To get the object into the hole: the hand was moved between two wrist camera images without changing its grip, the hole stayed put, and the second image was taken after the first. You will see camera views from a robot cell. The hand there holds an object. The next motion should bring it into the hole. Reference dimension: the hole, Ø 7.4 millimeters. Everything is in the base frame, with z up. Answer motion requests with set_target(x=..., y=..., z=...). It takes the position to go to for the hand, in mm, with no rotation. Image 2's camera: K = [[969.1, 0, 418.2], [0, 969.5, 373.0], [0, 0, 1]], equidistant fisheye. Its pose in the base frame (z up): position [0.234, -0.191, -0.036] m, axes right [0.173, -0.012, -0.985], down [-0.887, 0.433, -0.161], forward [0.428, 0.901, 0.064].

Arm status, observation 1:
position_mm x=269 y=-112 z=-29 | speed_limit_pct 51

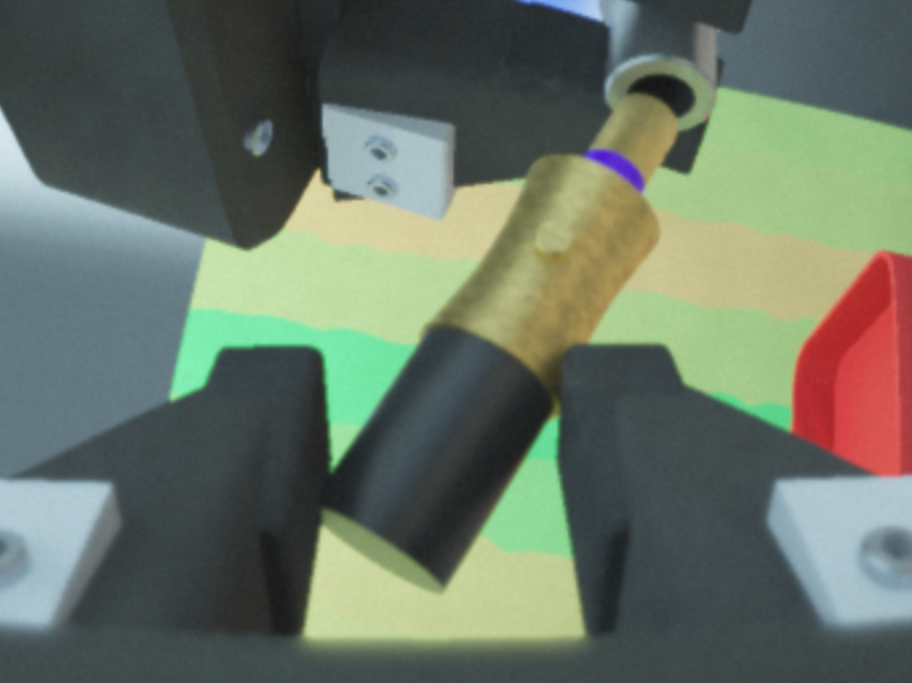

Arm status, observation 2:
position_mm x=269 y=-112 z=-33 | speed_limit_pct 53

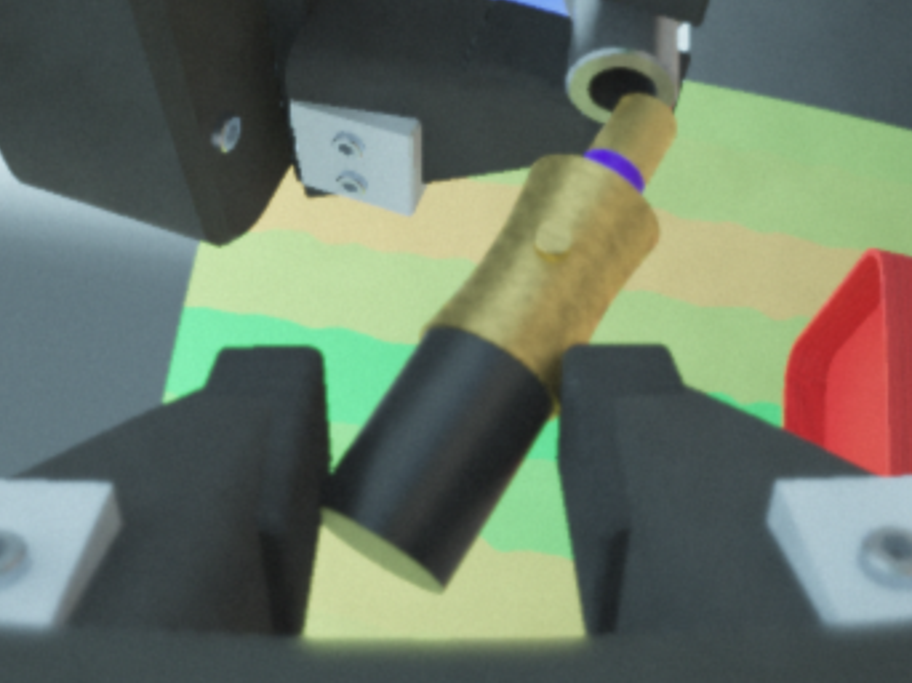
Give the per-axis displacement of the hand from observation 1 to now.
x=0 y=0 z=-4
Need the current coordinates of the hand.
x=269 y=-112 z=-33
